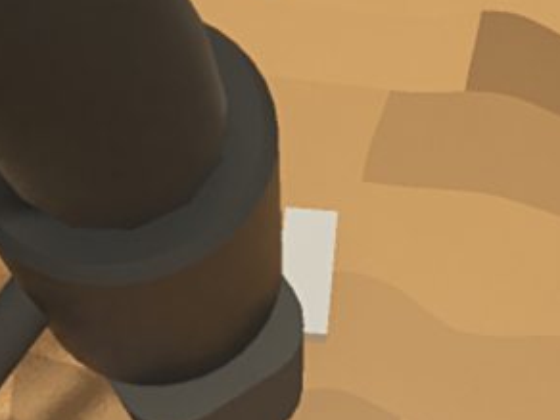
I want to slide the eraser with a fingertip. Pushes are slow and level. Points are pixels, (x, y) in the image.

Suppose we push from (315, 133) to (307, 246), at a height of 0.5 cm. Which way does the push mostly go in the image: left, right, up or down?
down

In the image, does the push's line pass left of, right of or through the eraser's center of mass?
Through it

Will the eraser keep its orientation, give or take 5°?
Yes
